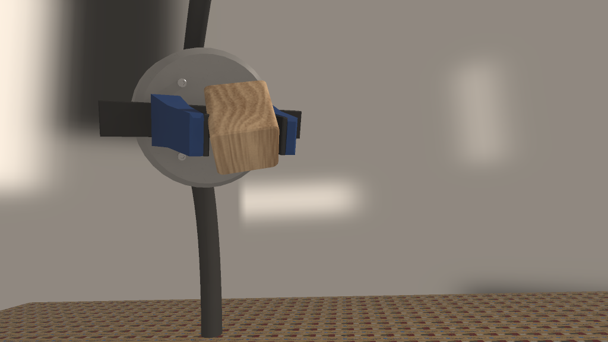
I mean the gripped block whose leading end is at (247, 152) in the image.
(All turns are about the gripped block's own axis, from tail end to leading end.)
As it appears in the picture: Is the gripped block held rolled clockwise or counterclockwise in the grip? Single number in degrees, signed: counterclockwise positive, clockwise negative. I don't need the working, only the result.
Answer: 17

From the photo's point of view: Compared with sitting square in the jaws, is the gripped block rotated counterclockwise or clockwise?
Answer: counterclockwise

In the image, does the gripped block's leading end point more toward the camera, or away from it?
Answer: toward

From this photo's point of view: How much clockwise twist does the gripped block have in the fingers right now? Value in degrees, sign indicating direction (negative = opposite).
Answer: -17
